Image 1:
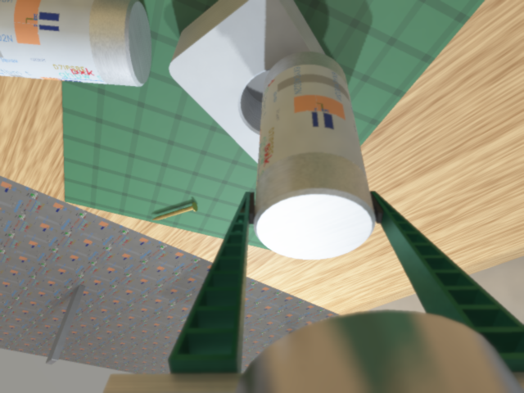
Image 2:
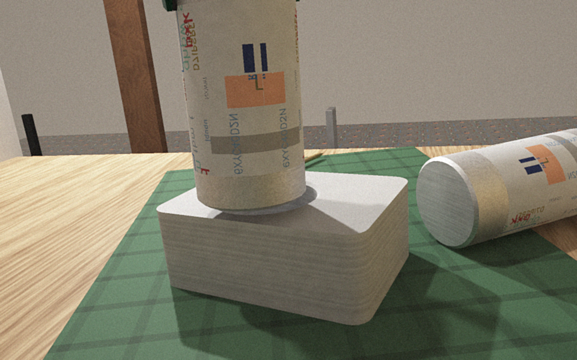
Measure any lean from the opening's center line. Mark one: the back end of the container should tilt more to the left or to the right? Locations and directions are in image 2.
left

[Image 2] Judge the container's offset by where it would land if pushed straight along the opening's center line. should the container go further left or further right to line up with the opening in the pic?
further right

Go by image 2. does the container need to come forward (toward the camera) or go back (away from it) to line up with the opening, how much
back, 26 mm

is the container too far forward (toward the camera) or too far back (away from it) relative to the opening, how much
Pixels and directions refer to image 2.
too far forward, 26 mm
